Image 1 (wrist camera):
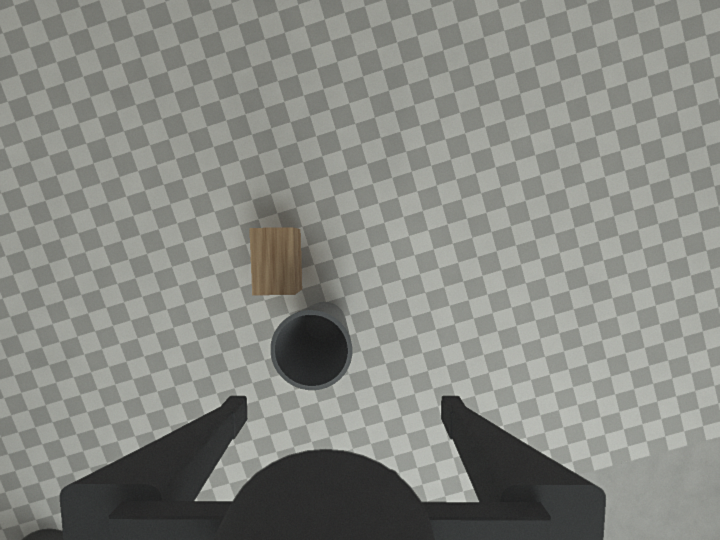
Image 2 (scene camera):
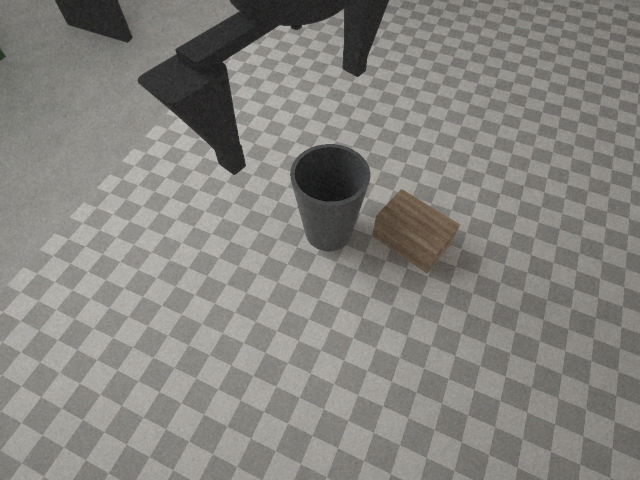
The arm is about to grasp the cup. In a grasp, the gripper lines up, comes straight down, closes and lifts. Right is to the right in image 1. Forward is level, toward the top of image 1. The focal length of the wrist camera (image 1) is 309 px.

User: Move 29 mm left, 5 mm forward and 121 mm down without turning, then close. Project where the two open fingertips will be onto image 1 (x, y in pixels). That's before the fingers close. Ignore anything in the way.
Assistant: (265, 329) and (374, 329)

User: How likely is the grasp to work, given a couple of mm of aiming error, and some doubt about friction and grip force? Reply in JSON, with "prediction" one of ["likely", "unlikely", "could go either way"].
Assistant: {"prediction": "likely"}
